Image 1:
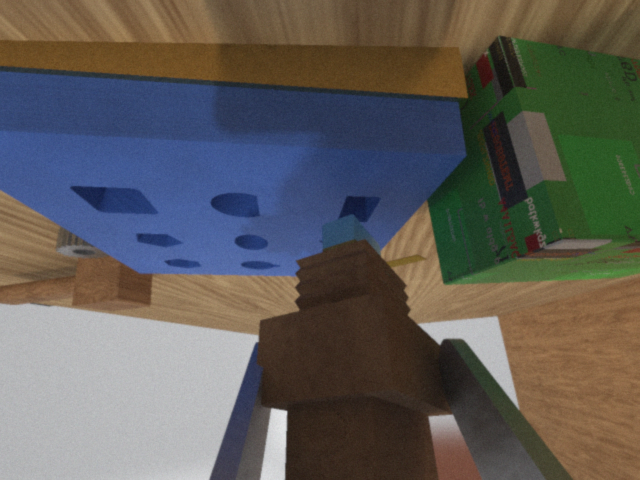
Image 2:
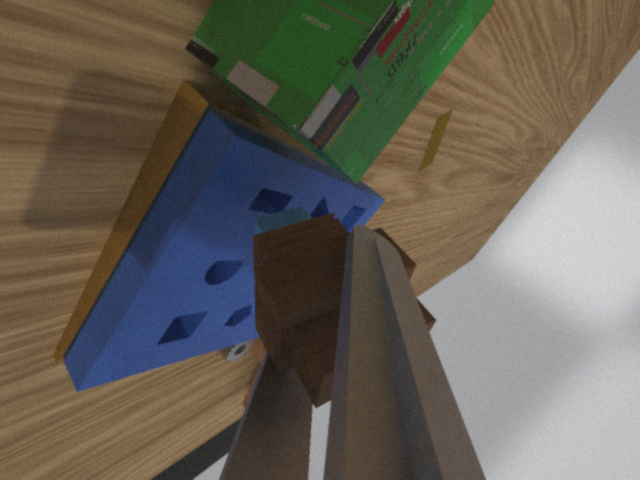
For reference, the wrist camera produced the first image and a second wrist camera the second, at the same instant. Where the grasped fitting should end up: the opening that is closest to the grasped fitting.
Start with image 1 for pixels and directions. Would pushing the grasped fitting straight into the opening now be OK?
Not yet. Tilt the grasped fitting's tail end 2 degrees to the left and 14 degrees further from the camera, pivoting on its tip. Turn it 36 degrees clockwise, as seen from its tail end. Move the grasped fitting 2.4 mm to the right and 3.6 mm further from the camera. Then push it straight in.
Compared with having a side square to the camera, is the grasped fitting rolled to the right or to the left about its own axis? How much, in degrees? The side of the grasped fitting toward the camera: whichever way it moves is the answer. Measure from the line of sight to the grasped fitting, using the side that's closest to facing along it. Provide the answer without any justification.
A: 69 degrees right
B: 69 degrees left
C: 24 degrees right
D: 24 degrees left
D
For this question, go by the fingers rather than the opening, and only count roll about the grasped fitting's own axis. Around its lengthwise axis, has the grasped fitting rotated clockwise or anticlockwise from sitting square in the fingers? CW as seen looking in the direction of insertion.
Anticlockwise
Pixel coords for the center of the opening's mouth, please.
(357, 210)
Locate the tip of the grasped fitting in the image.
(352, 234)
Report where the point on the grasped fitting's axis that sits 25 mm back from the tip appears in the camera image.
(356, 297)
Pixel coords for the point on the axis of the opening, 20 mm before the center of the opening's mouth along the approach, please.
(359, 260)
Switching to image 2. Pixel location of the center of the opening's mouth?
(271, 202)
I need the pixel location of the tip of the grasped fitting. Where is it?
(278, 221)
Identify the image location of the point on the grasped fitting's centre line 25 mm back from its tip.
(303, 258)
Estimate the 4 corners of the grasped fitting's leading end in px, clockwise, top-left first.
(254, 218), (301, 206), (299, 225), (255, 237)
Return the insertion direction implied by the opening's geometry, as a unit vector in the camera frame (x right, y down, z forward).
[-0.64, -0.66, 0.40]
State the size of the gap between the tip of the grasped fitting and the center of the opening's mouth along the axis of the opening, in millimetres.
11.2 mm
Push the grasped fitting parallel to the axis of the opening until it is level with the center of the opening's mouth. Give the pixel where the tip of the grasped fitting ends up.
(264, 206)
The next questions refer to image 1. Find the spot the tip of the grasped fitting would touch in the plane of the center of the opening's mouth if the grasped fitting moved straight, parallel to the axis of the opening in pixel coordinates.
(351, 206)
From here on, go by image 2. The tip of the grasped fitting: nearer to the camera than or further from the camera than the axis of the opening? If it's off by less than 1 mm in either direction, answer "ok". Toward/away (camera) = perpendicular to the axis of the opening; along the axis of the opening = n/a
Nearer
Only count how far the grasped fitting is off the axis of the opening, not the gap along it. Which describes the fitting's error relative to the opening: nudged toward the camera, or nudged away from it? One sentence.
It's nudged toward the camera.
